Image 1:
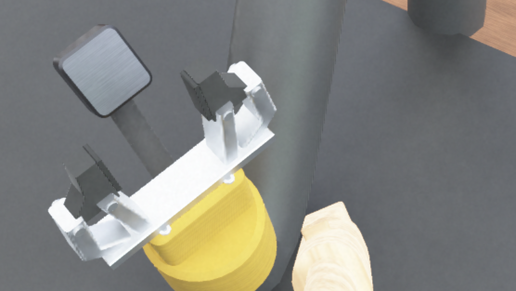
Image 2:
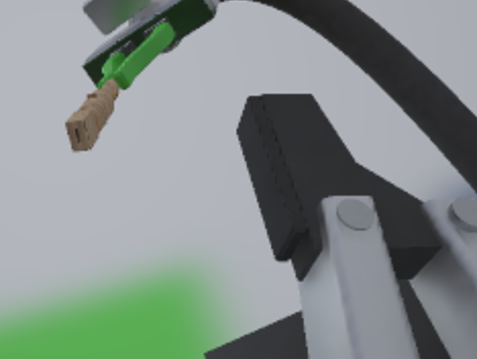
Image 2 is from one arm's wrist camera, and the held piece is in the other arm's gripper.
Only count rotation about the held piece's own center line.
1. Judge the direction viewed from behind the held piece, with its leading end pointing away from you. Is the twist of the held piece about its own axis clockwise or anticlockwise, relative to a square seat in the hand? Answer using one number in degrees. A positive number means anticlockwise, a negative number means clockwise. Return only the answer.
21
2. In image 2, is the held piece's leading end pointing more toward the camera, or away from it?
toward
